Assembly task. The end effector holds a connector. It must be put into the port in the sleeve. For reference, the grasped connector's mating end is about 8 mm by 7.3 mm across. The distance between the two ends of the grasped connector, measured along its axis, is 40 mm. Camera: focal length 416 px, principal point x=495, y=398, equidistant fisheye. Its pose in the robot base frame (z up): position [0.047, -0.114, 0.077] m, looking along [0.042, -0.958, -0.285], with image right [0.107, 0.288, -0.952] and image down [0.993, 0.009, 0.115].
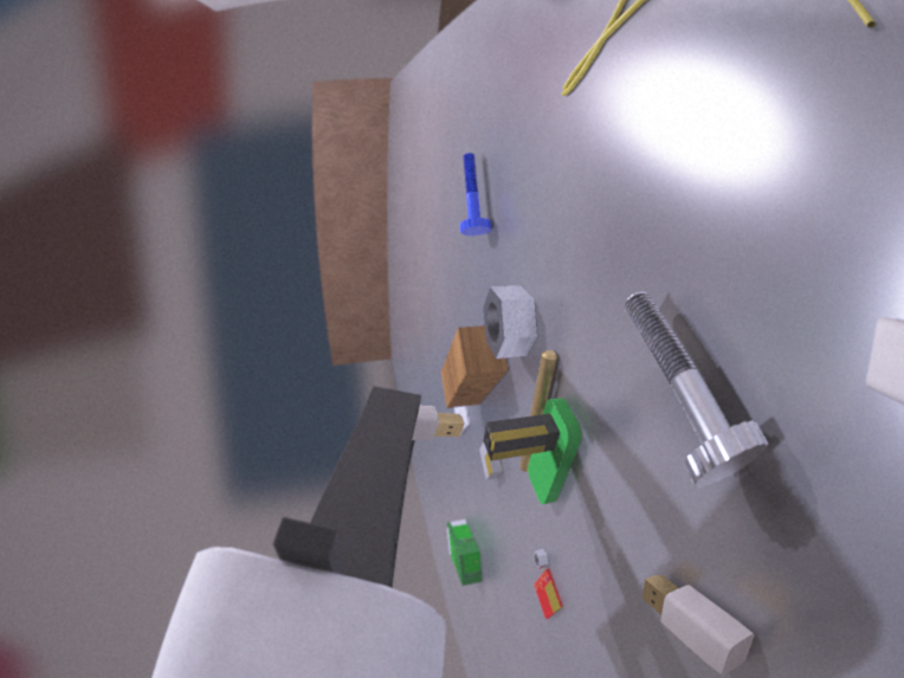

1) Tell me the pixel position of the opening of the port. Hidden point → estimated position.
x=488, y=441
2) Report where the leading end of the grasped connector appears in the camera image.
x=460, y=424
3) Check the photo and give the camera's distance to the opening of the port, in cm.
17.3 cm
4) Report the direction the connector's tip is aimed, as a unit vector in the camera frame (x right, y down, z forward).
[0.90, 0.05, 0.43]
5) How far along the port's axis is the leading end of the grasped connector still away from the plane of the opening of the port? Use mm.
9 mm
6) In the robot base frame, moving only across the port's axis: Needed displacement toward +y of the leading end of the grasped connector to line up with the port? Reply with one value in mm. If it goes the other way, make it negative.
8
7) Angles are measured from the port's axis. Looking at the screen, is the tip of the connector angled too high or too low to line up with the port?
Too low
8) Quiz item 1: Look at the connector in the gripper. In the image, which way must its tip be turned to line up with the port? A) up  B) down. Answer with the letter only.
A
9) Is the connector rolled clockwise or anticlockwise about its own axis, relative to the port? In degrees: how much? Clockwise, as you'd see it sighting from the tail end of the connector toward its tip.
Hard to tell from this view: somewhere between 13.0° clockwise and 17.0° anticlockwise. A closer look or another angle would help.
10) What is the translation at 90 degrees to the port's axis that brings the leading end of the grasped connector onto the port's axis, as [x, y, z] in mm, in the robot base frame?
[7.9, 8.3, 0.0]
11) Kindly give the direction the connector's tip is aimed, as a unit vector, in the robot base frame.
[0.17, -0.16, -0.97]
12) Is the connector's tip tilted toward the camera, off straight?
No.
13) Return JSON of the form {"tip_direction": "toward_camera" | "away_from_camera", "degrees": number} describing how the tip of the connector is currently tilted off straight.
{"tip_direction": "away_from_camera", "degrees": 10.2}
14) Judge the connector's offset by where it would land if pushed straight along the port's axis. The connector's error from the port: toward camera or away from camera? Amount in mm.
Away from camera, 7 mm.
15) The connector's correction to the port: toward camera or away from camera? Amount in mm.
Toward camera, 7 mm.
